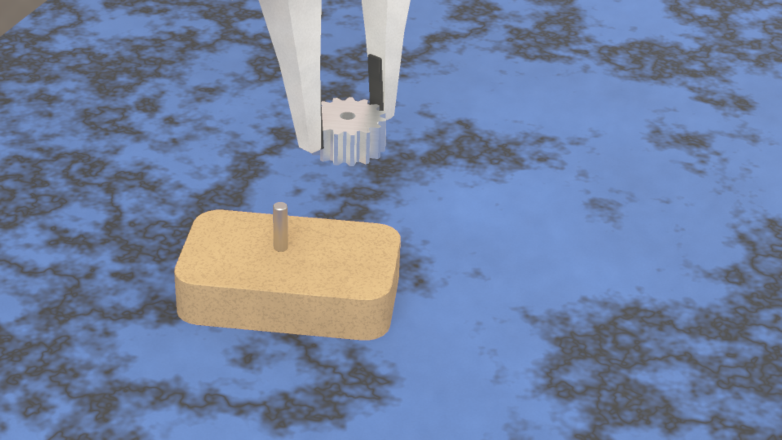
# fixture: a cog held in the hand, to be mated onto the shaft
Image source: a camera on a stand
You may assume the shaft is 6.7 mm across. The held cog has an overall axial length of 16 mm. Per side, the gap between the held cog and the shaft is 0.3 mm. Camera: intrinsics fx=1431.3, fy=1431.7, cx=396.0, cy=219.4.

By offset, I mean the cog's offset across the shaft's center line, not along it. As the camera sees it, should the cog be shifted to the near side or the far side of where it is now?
the near side
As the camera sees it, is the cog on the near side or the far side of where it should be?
the far side
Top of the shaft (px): [280, 205]
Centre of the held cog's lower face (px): [347, 146]
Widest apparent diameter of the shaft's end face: 13 px
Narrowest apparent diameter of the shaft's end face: 7 px
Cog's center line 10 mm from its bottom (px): [347, 127]
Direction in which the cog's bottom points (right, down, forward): [-0.03, 0.84, 0.55]
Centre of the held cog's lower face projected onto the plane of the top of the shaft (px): [346, 181]
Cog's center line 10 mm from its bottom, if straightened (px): [347, 127]
